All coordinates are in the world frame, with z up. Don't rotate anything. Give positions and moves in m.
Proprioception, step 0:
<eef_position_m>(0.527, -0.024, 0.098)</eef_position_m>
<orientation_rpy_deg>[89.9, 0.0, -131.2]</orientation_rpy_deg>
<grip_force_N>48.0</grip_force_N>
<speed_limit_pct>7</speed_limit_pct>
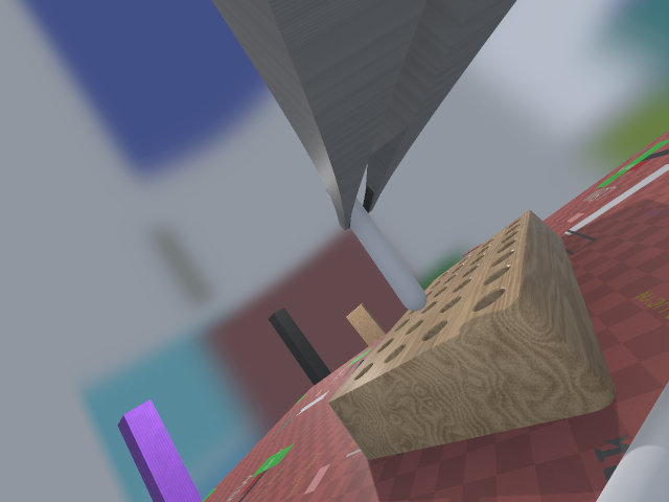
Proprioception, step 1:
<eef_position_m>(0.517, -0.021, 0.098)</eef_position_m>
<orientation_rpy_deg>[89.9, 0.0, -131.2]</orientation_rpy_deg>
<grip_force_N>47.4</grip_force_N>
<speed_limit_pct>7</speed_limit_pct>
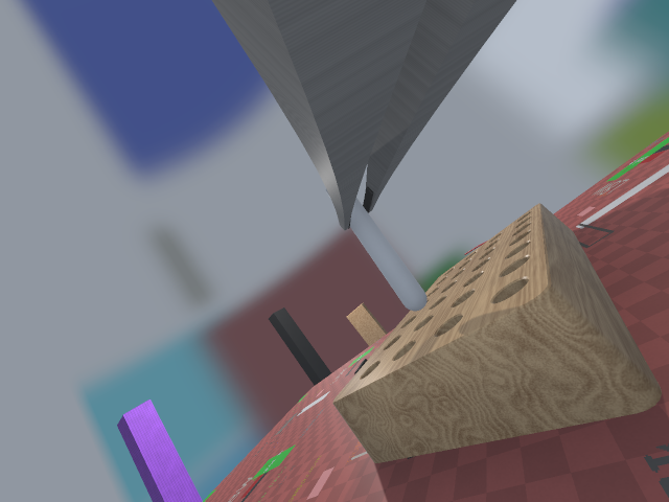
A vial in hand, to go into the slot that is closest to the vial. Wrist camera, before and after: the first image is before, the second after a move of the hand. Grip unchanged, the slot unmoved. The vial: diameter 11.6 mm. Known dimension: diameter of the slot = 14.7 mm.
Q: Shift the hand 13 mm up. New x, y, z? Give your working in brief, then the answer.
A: Now at (0.517, -0.021, 0.098)
Move by (0.000, 0.000, 0.013)
x: 0.517 + 0.000 = 0.517
y: -0.021 + 0.000 = -0.021
z: 0.098 + 0.013 = 0.111
=> (0.517, -0.021, 0.111)

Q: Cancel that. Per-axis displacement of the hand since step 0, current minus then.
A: (-0.010, 0.003, 0.000)
